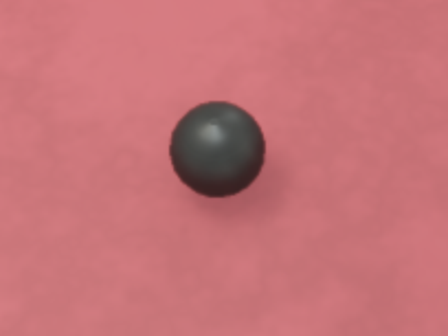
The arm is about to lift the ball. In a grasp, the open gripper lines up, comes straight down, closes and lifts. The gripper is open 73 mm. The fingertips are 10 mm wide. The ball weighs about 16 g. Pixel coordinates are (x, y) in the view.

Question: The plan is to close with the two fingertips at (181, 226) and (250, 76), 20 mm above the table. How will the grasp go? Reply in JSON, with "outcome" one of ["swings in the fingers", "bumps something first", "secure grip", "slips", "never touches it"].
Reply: {"outcome": "secure grip"}
